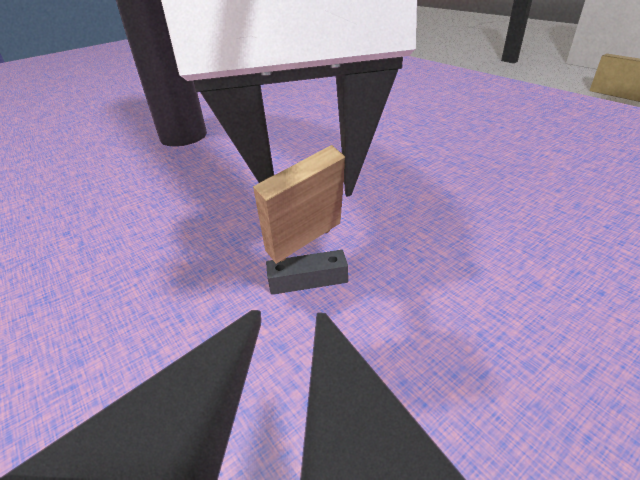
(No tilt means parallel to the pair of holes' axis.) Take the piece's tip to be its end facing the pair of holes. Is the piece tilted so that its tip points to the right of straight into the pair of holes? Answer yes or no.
no

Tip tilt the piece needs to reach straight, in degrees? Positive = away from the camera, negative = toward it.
-17°

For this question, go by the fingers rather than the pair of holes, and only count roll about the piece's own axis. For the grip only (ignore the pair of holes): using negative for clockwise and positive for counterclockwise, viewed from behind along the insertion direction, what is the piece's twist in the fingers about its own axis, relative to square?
28°

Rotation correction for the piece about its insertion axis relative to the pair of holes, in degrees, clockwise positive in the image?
+28

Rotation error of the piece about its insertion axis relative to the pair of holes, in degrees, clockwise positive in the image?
-28

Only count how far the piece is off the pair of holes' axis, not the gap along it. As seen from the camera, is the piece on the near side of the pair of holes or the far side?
far

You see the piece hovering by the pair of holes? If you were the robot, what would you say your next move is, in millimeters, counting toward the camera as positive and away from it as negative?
+4.7 mm
